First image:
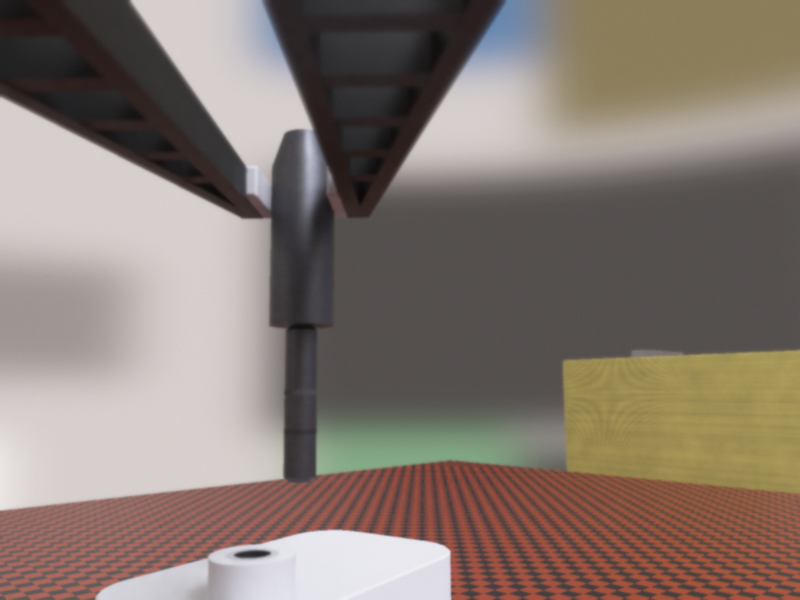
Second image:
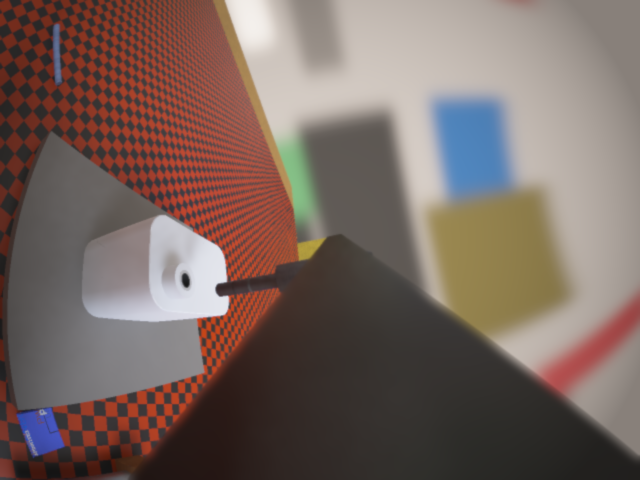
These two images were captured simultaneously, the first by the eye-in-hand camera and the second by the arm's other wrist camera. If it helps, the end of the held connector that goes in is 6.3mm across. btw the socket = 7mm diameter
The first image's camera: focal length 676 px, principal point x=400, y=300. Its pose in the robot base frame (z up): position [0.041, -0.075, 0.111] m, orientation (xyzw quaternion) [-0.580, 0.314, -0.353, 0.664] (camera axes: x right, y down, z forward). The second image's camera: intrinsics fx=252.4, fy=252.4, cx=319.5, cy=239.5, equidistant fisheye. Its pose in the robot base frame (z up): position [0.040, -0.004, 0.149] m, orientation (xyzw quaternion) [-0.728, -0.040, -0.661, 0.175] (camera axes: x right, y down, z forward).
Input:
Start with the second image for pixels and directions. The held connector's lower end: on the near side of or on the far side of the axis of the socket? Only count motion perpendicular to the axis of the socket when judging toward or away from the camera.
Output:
Far side
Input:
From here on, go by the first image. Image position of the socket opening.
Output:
x=252, y=554
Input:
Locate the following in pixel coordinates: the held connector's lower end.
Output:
x=299, y=481
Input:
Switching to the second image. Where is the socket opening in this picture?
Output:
x=185, y=280
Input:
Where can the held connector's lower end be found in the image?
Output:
x=217, y=290
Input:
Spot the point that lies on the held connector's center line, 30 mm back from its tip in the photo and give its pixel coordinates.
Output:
x=280, y=279
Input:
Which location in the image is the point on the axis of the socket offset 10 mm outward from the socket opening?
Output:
x=203, y=277
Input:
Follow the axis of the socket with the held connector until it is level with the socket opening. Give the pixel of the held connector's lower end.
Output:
x=194, y=293
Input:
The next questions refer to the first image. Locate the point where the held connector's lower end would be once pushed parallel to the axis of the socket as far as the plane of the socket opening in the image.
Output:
x=298, y=550
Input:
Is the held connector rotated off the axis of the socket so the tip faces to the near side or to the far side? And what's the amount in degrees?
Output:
0 deg
